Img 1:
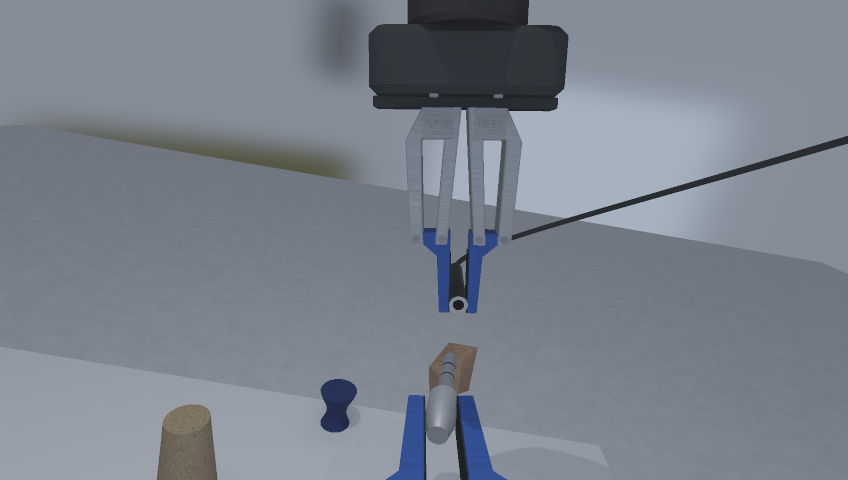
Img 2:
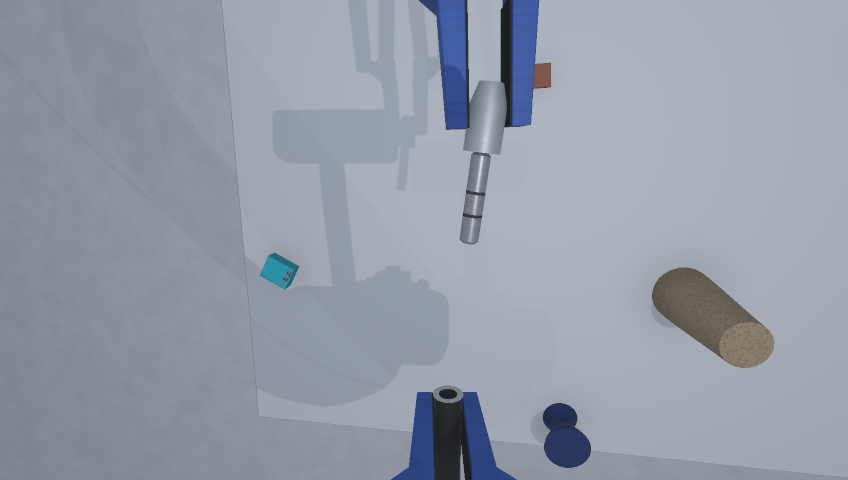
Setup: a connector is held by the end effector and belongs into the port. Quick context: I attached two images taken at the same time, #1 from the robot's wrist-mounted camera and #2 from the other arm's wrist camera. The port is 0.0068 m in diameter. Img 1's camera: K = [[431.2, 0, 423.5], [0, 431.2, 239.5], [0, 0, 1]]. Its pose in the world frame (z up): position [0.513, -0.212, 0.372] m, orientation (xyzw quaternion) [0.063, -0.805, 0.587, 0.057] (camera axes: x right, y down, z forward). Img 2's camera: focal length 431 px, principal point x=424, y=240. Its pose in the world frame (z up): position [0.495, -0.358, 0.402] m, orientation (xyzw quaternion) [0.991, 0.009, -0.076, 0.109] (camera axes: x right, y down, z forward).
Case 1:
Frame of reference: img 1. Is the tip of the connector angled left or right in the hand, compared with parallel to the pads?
right
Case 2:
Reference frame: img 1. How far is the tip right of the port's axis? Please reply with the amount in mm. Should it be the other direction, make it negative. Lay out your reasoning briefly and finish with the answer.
Tip at x=450, y=357, port at x=458, y=305
Gap along the axis ≈ 57.0 mm
Pushed straight in, it lands at x=448, y=304
Its miss has a component of 10.2 px left
Scale that way ≈ 1.68 px/mm
Offset = 10.2 / 1.68 = 6.1 mm
Final answer: -6.1
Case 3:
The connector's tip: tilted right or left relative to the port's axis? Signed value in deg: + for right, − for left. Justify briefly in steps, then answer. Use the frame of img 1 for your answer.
Tip at x=450, y=357
50 mm back along its center line: x=437, y=432
If it were straight, that would be at x=453, y=434
The difference has a component of 15.9 px left
At about 2.77 px/mm, that's 15.9 / 2.77 = 5.7 mm
Its back end leans asin(5.7 / 50) = 7° that way, so its tip points right
Final answer: 7
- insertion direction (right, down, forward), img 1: [0.03, -0.30, 0.95]
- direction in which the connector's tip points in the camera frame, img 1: [0.15, -0.29, 0.95]
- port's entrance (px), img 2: x=448, y=393
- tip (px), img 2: x=468, y=242
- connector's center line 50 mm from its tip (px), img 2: x=490, y=87
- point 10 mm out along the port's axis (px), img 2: x=448, y=369
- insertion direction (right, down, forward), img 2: [0.00, 0.98, 0.22]
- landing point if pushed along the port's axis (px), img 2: x=464, y=394
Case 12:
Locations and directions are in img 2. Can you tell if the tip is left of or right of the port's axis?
right
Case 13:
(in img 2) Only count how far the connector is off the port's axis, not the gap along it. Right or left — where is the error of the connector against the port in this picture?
Right
